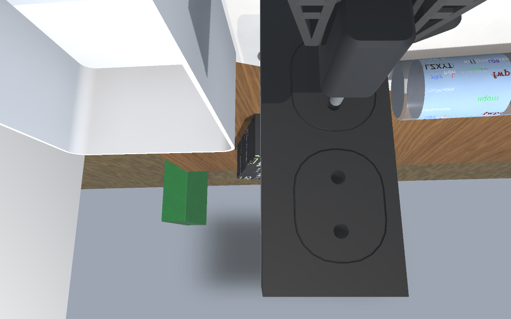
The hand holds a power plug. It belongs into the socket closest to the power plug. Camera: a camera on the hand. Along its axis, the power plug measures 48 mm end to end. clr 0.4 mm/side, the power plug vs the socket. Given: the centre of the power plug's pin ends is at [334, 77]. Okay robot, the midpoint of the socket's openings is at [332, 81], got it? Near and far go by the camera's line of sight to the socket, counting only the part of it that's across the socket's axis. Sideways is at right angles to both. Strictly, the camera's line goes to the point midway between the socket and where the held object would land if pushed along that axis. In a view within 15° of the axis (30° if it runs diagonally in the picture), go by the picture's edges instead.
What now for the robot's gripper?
It's lined up and straight, so guide it straight in.
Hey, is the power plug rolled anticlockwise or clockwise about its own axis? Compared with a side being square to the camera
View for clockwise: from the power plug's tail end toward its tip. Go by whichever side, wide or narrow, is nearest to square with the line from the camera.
anticlockwise
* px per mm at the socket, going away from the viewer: 2.4
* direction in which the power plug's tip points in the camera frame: [0.00, 0.24, 0.97]
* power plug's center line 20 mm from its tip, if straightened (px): [347, 48]
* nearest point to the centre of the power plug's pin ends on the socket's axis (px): [334, 77]
